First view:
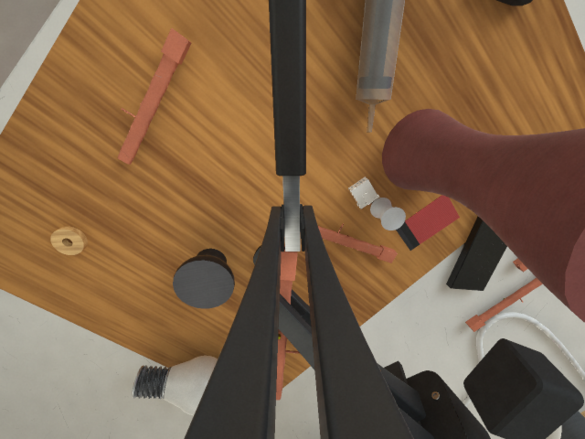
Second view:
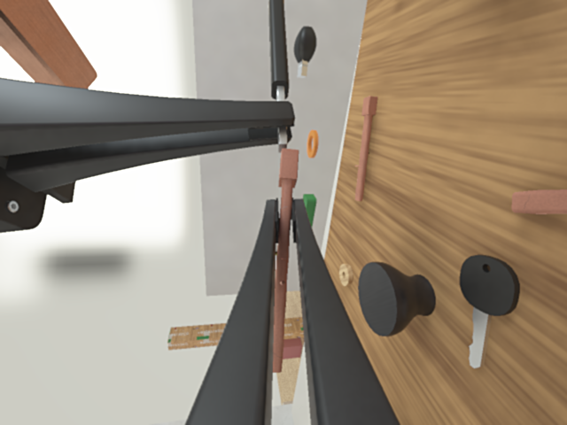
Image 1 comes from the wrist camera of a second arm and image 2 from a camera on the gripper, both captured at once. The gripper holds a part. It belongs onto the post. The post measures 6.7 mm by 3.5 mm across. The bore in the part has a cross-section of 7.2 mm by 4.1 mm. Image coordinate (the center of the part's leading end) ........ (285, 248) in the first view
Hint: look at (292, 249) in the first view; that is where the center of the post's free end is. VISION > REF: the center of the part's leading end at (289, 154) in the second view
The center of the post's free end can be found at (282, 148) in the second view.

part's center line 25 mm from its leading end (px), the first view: (281, 296)
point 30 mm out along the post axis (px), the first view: (294, 304)
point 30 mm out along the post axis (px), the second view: (285, 210)
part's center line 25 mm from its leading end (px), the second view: (285, 206)
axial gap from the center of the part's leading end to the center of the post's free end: 0.1 cm
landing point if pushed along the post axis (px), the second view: (289, 152)
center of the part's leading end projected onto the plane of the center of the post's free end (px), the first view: (285, 246)
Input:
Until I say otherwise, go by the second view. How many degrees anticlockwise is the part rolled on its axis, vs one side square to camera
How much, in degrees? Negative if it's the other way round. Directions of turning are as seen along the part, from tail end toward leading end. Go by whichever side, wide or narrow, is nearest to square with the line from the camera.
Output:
-3.4
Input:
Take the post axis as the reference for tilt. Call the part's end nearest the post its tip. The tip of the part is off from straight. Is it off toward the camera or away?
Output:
toward
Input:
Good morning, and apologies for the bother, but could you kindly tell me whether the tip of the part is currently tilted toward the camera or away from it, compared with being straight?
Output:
Toward
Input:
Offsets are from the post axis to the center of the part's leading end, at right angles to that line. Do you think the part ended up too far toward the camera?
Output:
No
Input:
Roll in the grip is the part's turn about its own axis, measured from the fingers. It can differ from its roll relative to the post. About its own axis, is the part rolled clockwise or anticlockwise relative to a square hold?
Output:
clockwise
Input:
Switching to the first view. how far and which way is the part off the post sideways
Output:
3 mm left
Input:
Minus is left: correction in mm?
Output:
3 mm
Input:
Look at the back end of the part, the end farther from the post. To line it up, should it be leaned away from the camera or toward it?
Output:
Away
